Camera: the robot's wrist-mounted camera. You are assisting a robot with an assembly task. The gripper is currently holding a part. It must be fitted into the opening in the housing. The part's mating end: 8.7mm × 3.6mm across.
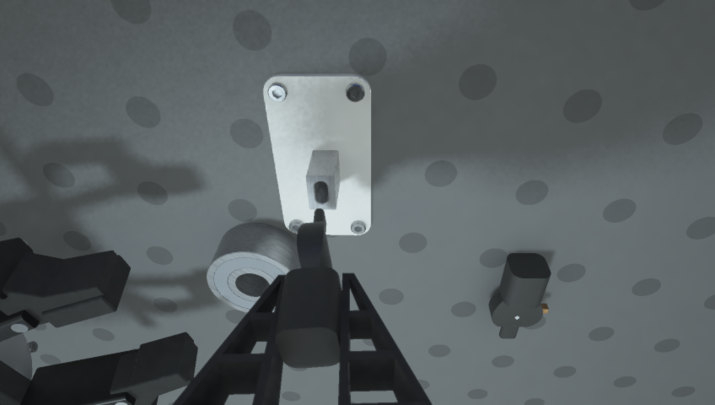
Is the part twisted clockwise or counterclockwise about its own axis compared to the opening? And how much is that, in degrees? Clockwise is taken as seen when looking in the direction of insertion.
counterclockwise, 5°

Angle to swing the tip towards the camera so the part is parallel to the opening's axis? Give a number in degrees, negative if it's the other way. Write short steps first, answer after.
Tip at (320, 217)
50 mm back along its center line: (309, 340)
If it were straight, that would be at (297, 341)
The difference has a component of 1.8 px towards the camera
At about 2.27 px/mm, that's 1.8 / 2.27 = 0.8 mm
Its back end leans asin(0.8 / 50) = 1° that way, so its tip points away from the camera
Final answer: 1

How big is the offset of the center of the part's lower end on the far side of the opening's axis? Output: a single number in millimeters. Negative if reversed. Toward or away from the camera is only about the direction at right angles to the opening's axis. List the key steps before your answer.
Tip at (320, 217), opening at (321, 193)
Gap along the axis ≈ 8.5 mm
Pushed straight in, it lands at (323, 202)
Its miss has a component of 8.9 px away from the camera
Scale that way ≈ 2.17 px/mm
Offset = 8.9 / 2.17 = 4.1 mm
Final answer: 4.1

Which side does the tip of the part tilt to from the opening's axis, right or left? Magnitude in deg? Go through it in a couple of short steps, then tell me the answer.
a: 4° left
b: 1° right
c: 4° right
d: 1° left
Tip at (320, 217)
50 mm back along its center line: (309, 340)
If it were straight, that would be at (297, 341)
The difference has a component of 11.9 px right
At about 3.89 px/mm, that's 11.9 / 3.89 = 3.1 mm
Its back end leans asin(3.1 / 50) = 4° that way, so its tip points left
Final answer: a

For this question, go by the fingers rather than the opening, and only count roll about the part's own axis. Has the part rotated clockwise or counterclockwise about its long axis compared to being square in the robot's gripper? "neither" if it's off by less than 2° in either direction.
counterclockwise

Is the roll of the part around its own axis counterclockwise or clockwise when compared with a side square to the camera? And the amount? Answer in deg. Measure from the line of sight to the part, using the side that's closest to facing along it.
counterclockwise, 13°

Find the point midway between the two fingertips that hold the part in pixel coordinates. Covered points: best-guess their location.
(316, 278)

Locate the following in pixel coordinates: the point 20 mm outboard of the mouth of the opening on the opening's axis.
(314, 229)

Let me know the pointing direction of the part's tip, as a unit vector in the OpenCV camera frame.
[-0.02, -0.61, 0.79]

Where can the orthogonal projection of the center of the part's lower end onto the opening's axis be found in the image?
(318, 207)

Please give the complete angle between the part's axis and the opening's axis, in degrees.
4°
